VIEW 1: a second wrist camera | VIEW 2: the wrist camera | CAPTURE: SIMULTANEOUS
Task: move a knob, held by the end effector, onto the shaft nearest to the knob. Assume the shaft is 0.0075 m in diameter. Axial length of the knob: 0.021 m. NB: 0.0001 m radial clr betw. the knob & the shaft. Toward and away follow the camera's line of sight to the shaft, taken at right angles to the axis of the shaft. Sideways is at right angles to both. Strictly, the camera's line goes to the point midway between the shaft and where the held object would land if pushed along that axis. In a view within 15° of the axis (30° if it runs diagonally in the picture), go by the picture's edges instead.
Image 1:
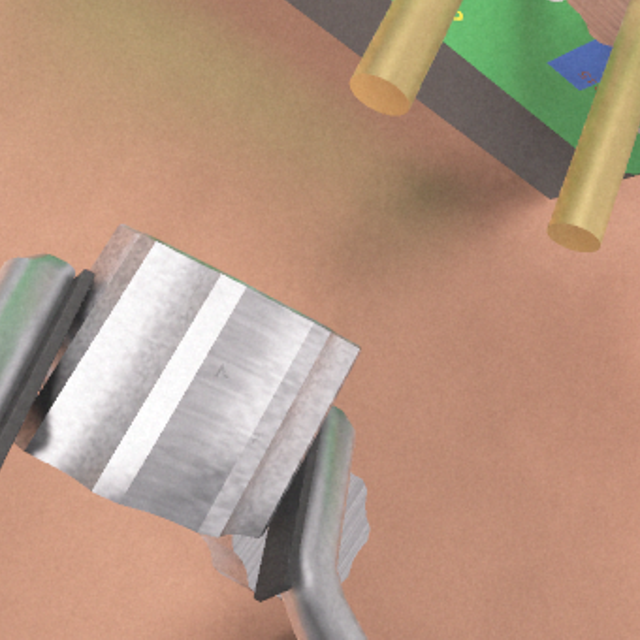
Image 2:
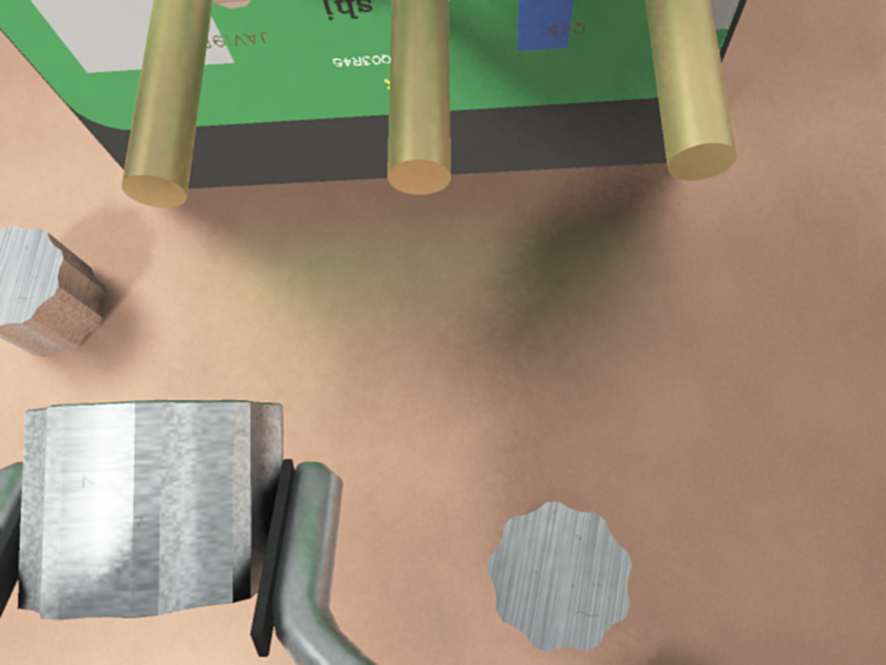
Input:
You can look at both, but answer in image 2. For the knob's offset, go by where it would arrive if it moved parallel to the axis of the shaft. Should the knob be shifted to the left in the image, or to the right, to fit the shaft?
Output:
It should be shifted to the left.
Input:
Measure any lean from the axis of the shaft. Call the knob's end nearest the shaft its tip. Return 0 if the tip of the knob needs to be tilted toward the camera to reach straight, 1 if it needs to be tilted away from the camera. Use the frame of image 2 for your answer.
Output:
1
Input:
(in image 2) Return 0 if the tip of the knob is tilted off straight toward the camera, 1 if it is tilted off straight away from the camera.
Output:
0
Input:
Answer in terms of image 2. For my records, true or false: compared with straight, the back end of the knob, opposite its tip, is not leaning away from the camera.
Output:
False
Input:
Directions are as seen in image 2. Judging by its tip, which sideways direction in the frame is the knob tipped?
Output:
Left
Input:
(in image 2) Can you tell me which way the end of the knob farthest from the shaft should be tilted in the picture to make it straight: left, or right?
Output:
Left
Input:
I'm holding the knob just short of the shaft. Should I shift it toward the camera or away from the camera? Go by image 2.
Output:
I should shift it toward the camera.
